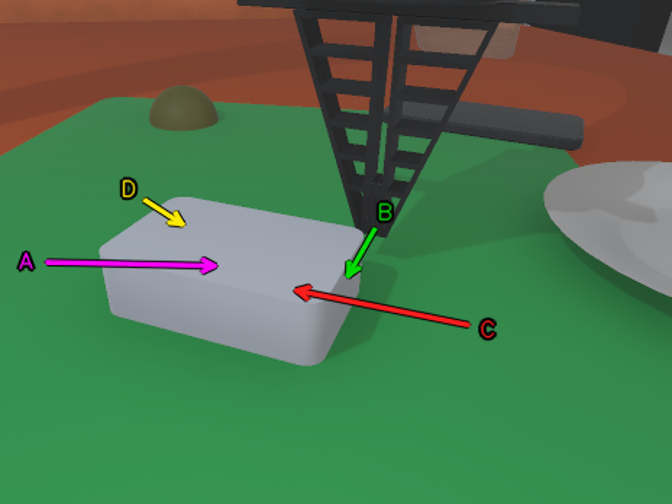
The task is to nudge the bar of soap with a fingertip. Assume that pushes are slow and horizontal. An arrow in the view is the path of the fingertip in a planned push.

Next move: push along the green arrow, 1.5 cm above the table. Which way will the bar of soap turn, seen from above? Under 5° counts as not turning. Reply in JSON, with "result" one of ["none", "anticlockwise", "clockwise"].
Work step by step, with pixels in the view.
The push goes from (374, 229) to (348, 275).
In the view, it goes mostly down.
The center of mass is at (237, 270). Projected to the push's height, it's at (237, 264).
The push's line passes right of the center of mass.
Pushing down, right of the center of mass, turns it clockwise.
Answer: {"result": "clockwise"}
